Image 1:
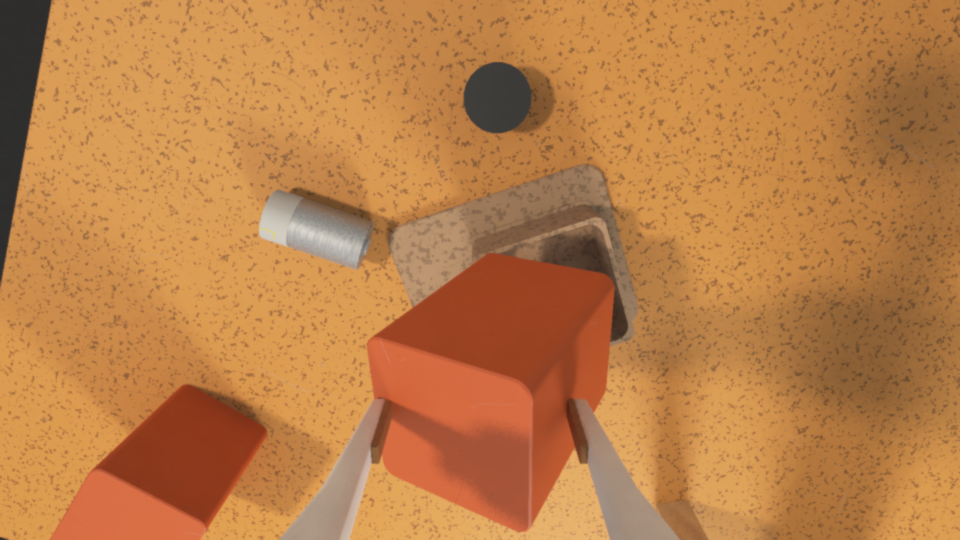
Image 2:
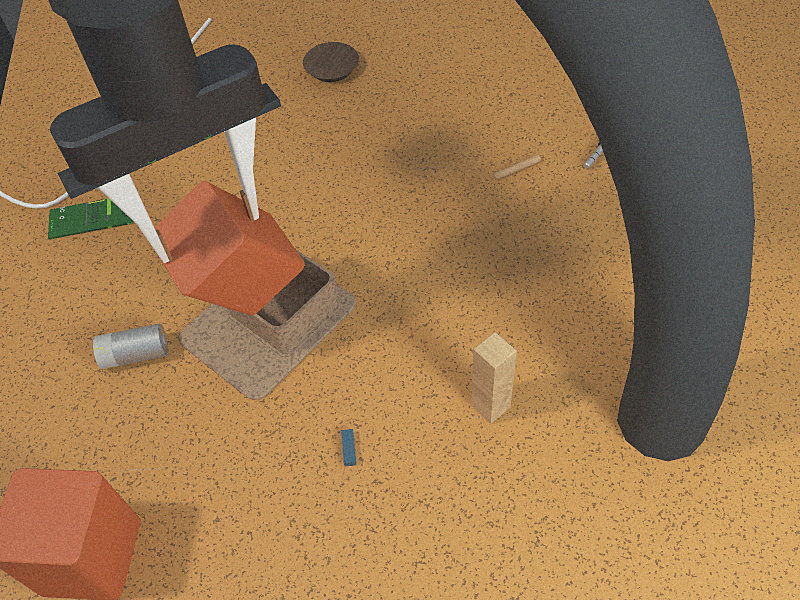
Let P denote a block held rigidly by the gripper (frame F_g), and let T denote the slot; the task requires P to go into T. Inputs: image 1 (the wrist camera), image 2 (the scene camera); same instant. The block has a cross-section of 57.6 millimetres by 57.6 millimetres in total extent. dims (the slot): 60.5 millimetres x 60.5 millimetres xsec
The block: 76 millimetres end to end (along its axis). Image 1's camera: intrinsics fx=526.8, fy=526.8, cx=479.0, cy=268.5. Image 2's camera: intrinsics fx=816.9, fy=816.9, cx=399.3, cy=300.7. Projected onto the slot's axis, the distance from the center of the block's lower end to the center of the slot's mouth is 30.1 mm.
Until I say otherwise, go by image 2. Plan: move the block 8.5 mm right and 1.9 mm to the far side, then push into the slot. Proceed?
No. Swing the block's rear end 27 degrees right and 15 degrees to the far side, pivoting on its leading end. Roll it 19 degrees counterclockwise, as seen from its rear end. Then make that move, and guide it straight in.
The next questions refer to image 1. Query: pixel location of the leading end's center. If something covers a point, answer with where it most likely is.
(543, 324)
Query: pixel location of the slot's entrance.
(554, 299)
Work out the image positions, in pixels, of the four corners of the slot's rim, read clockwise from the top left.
(474, 261), (599, 220), (631, 335), (513, 371)
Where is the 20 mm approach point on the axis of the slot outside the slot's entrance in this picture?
(560, 315)
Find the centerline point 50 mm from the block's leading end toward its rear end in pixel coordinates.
(486, 389)
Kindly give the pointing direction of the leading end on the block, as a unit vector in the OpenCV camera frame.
[0.49, -0.37, 0.79]
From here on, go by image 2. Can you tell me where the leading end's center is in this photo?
(259, 263)
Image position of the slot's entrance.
(277, 282)
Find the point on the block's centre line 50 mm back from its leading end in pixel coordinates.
(218, 247)
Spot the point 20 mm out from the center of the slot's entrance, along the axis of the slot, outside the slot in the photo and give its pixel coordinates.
(273, 267)
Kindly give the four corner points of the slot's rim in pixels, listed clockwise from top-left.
(222, 288), (277, 239), (333, 277), (278, 329)
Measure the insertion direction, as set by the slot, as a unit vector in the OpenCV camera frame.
[0.06, 0.57, 0.82]
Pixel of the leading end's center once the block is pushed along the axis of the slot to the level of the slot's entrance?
(267, 288)
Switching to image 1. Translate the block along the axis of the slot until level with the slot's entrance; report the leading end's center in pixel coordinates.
(536, 299)
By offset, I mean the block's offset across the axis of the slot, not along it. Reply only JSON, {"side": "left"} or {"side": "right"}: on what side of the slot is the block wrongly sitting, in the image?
{"side": "left"}
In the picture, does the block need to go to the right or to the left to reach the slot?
It needs to go to the right.
